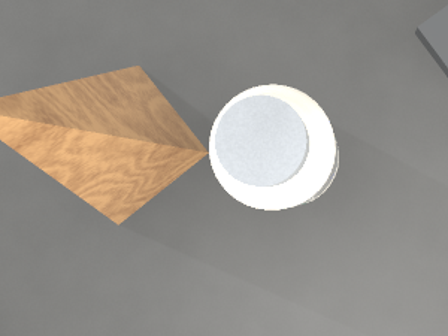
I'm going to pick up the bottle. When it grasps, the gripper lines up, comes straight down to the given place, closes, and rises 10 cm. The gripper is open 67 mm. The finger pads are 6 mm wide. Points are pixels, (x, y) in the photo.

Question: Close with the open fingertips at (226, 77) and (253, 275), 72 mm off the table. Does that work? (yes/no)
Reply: no
